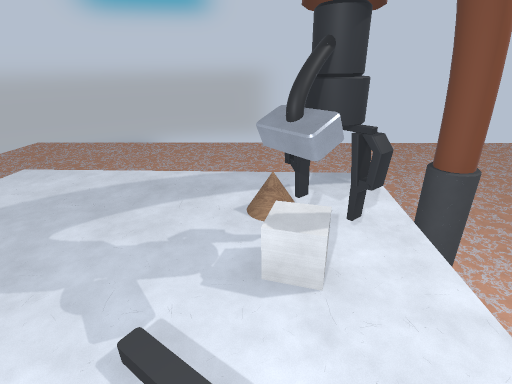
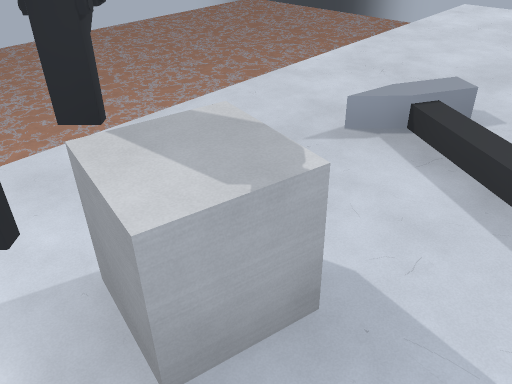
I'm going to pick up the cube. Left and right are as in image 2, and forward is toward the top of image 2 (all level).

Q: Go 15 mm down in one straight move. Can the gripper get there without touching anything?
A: Yes.
